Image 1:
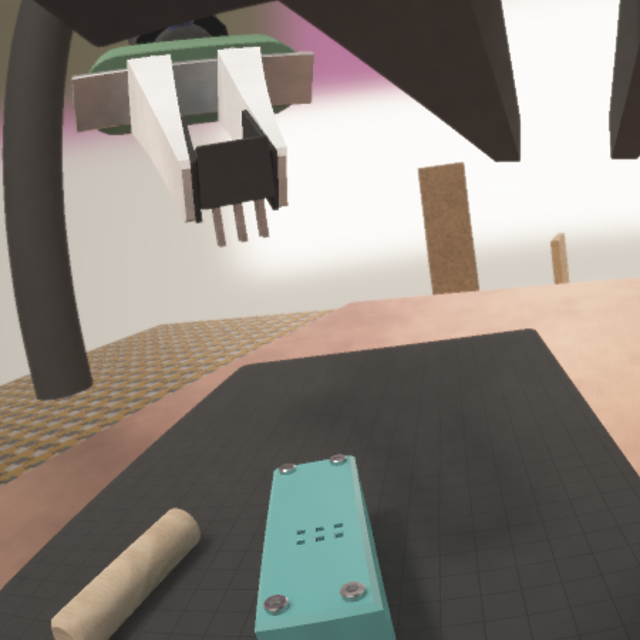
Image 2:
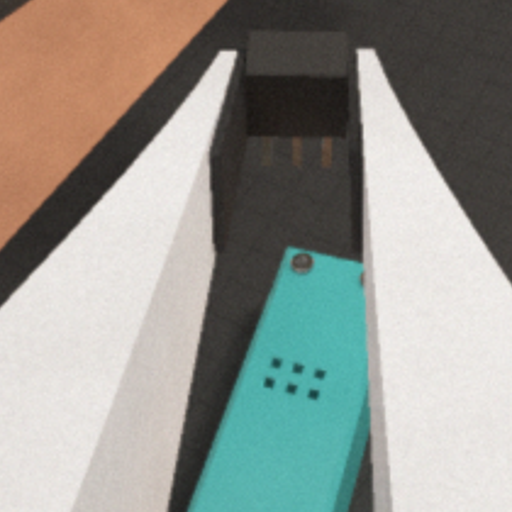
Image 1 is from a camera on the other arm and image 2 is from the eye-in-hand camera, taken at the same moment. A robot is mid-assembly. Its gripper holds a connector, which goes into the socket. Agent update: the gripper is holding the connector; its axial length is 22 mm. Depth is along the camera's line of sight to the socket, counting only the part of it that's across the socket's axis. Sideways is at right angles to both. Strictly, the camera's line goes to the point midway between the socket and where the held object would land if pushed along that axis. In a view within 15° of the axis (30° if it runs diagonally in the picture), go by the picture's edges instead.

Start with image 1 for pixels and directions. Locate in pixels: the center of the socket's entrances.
[319, 533]
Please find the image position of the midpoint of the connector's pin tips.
[243, 241]
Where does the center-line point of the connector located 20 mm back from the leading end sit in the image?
[230, 153]
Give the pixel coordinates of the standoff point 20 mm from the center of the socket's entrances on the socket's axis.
[300, 464]
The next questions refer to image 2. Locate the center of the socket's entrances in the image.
[294, 377]
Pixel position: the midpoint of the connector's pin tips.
[297, 152]
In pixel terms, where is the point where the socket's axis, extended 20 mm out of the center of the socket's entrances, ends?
[291, 327]
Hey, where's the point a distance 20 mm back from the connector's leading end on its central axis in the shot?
[297, 63]
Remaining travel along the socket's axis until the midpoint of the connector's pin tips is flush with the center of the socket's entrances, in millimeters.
75.3 mm
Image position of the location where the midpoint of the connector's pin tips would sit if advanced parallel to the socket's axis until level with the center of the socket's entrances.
[307, 380]
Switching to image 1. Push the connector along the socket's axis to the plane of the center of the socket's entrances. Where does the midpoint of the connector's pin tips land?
[308, 535]
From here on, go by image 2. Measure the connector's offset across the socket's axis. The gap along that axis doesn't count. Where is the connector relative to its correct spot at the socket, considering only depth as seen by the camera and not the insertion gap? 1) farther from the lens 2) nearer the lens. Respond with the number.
2
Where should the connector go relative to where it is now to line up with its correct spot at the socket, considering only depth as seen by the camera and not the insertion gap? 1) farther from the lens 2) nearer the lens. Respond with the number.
1
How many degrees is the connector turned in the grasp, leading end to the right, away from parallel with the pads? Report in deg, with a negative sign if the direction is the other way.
-2
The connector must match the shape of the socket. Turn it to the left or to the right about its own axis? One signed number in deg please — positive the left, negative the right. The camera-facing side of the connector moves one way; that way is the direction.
+16
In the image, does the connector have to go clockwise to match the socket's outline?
Yes.
